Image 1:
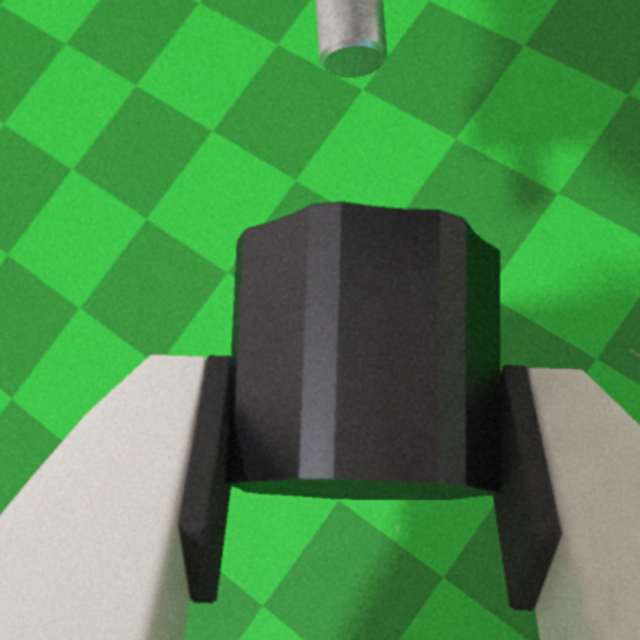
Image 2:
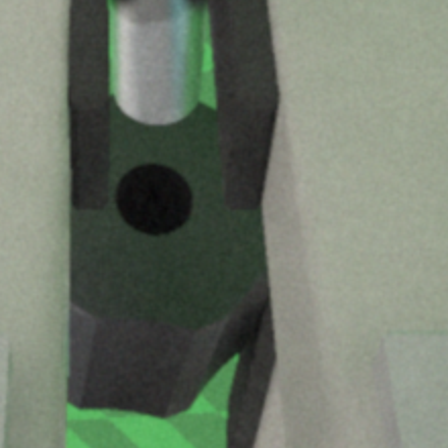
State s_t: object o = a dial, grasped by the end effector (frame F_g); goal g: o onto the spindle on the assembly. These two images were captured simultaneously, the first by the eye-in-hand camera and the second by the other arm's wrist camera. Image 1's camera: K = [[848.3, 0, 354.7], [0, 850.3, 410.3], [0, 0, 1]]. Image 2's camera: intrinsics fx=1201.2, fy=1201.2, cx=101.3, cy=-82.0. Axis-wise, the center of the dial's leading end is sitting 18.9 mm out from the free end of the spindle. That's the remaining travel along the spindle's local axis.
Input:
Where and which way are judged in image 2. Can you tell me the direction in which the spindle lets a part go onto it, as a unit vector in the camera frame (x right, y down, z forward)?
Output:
[-0.02, -0.62, -0.78]

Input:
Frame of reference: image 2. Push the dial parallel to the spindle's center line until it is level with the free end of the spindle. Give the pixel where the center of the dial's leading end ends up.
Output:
x=156, y=87

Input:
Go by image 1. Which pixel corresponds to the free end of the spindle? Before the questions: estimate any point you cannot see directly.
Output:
x=353, y=62

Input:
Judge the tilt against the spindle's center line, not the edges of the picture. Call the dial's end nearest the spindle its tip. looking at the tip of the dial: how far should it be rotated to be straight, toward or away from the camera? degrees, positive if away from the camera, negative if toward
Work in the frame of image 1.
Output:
-2.6°

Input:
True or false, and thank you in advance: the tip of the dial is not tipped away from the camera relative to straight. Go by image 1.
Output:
False

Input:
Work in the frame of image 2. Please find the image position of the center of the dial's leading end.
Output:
x=154, y=198

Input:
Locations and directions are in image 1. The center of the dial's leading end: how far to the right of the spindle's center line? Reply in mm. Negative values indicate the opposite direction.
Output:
-0.1

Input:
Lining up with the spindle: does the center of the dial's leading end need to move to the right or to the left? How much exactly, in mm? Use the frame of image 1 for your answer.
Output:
right, 0.1 mm

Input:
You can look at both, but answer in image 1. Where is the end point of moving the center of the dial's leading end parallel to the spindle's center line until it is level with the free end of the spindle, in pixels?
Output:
x=353, y=62

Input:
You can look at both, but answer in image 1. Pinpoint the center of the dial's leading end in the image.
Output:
x=367, y=253

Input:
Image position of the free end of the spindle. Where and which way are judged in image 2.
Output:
x=157, y=88

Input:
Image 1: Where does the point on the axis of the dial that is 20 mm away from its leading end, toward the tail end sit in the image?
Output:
x=362, y=466

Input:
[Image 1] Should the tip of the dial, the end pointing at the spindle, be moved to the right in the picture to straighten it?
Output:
No

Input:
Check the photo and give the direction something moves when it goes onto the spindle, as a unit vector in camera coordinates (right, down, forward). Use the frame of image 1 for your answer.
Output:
[-0.07, -0.99, 0.13]

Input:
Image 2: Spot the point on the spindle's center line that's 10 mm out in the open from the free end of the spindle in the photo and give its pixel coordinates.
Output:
x=155, y=151

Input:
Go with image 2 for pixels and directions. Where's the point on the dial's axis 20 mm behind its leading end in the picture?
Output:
x=132, y=289

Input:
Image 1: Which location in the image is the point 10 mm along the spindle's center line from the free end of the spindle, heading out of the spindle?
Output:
x=361, y=161
